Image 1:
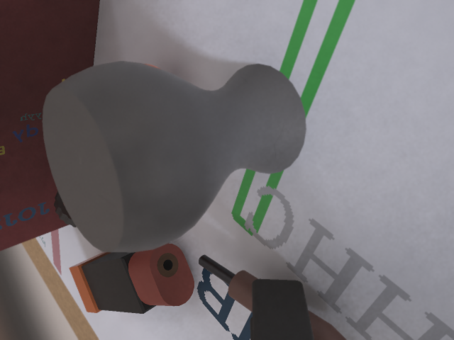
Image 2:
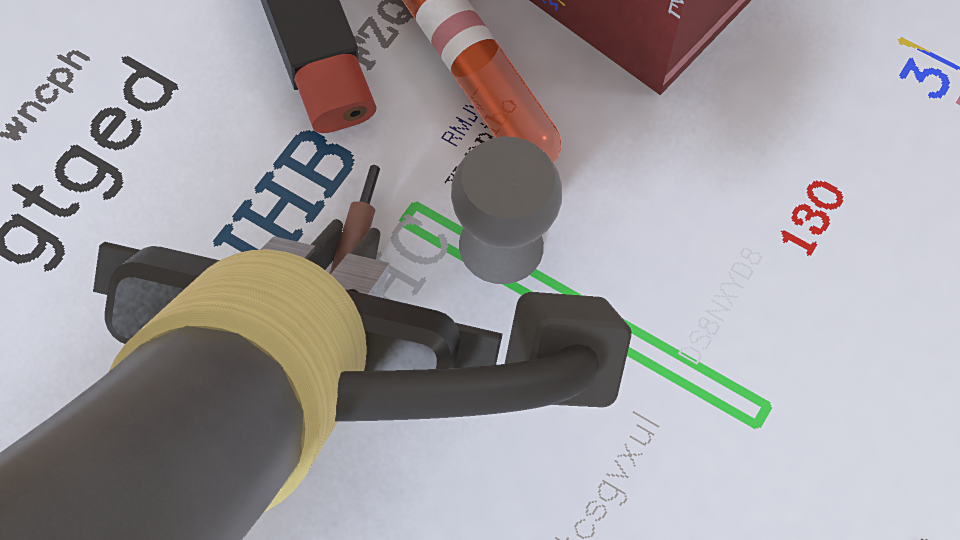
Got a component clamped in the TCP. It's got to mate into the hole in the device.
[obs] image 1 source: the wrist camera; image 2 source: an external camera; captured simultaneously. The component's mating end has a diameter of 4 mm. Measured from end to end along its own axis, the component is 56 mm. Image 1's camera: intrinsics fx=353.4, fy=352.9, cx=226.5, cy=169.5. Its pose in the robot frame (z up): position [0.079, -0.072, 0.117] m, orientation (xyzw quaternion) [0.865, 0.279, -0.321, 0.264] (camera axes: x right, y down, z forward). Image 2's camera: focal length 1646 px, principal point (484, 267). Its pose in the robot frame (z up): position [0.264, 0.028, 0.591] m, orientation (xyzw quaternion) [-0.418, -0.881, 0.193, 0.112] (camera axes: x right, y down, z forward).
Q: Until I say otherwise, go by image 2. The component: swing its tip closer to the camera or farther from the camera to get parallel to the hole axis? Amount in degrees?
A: 6 deg closer
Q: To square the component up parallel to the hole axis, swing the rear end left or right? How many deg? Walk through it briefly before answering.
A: Tip at (375, 166)
30 mm back along its center line: (354, 235)
If it were straight, that would be at (401, 233)
The difference has a component of 44.8 px left
At about 2.72 px/mm, that's 44.8 / 2.72 = 16.5 mm
Its rear end leans asin(16.5 / 30) = 33° that way, so its tip points right
Answer: 33 deg right
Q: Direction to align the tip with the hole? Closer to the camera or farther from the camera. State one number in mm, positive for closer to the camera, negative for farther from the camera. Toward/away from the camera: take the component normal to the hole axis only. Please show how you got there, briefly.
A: Image 2: tip at (375, 166), hole at (355, 113)
Image 1: tip at (201, 259), hole at (168, 264)
Let g be the gap along the axis, d the offset away from image 2's camera, and s the offset to the right in image 2
s ≈ -0.2 mm
In image 2 it looks 21.2 mm out along the axis: 0.87 g + 0.5 d = 21.2
In image 1 it looks 12.0 mm out along the axis: 0.46 g + 0.78 d - 0.41 s = 12.0
Solving: g = 23.6 mm, d = 1.4 mm
Answer: 1.4
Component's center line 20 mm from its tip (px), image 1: (242, 286)
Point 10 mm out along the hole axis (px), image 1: (180, 263)
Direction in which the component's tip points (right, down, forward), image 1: [-0.71, -0.29, 0.64]
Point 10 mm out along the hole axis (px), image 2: (363, 135)
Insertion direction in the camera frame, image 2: [-0.35, -0.85, 0.39]
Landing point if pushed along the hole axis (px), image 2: (355, 115)
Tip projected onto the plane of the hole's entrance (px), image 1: (170, 263)
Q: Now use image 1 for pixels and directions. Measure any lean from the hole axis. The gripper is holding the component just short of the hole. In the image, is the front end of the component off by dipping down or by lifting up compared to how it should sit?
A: up
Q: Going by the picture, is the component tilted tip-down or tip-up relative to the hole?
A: tip-up
